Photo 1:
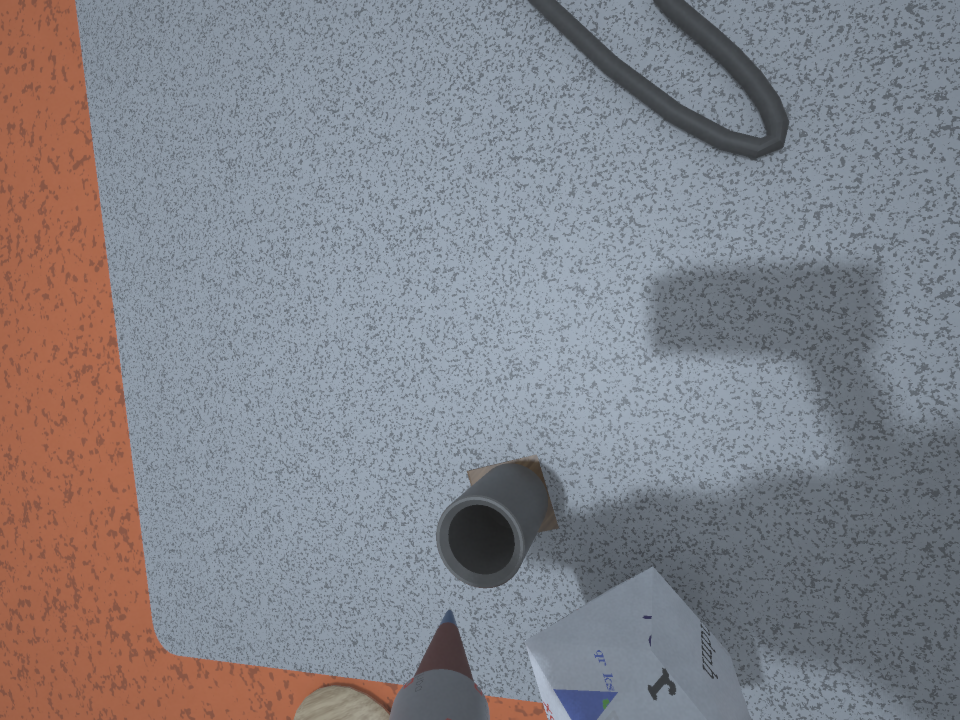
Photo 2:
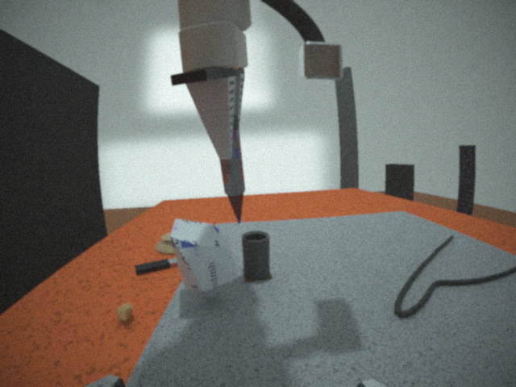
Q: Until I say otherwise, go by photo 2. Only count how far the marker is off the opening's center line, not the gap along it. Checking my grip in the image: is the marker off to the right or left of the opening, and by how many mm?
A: Left, 14.6 mm
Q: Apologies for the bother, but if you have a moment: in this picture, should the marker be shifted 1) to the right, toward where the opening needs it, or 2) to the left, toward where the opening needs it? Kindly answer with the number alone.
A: 1
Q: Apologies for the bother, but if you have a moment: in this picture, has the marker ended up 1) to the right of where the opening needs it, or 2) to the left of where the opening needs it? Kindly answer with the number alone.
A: 2
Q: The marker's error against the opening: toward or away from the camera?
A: Away
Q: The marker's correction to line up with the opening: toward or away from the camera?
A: Toward
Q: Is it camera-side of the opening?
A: No.
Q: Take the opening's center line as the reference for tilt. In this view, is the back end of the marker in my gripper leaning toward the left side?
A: Yes
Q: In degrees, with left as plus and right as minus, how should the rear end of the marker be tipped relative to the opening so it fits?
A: -3°
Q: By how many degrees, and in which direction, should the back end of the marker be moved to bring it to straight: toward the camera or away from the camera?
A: 18°, away from the camera
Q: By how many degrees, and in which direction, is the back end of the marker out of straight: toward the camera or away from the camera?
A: 18°, toward the camera
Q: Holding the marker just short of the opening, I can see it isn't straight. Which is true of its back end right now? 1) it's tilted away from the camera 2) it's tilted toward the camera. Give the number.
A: 2
